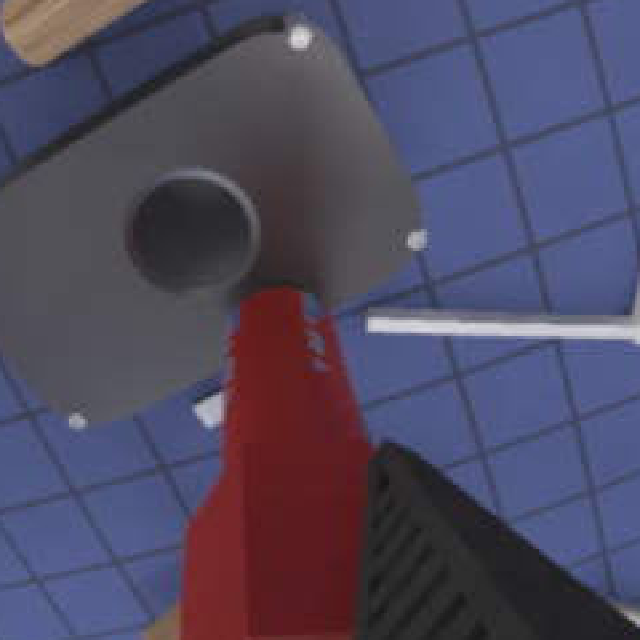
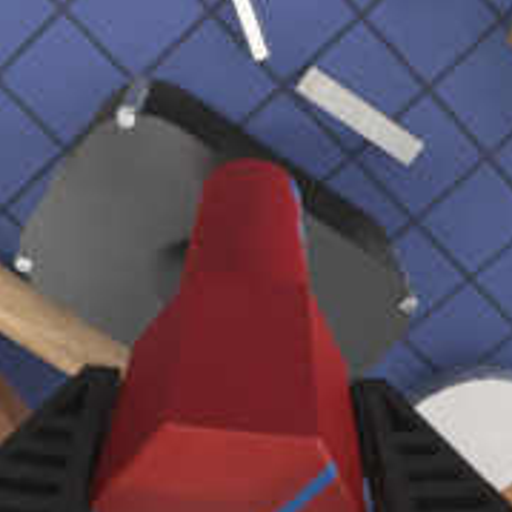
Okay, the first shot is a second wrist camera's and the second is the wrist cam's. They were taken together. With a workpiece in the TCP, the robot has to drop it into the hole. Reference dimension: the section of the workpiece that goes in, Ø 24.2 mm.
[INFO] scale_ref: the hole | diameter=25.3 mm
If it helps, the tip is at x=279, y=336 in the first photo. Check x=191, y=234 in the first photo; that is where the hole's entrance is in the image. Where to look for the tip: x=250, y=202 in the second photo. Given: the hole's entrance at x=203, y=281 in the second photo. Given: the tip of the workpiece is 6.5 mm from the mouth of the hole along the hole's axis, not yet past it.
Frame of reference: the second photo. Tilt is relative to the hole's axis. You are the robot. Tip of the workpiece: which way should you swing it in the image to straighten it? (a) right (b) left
b

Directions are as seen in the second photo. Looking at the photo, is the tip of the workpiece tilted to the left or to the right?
To the right.

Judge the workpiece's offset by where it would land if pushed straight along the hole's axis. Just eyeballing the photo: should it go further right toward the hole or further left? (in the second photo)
It should go further left.

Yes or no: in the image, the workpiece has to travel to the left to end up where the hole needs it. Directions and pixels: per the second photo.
Yes

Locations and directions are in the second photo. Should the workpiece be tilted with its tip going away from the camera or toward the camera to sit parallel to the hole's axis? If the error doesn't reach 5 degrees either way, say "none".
none

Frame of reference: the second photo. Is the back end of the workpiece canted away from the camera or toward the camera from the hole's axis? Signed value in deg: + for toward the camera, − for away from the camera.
1

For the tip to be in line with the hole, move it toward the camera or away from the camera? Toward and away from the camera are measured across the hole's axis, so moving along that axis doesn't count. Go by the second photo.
away
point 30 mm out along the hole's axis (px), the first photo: x=179, y=293
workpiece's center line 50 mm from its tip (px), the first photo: x=296, y=466
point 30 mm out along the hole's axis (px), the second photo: x=199, y=345
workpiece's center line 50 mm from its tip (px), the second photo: x=243, y=308
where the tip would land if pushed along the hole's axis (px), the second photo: x=249, y=192
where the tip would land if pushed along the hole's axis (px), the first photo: x=279, y=322
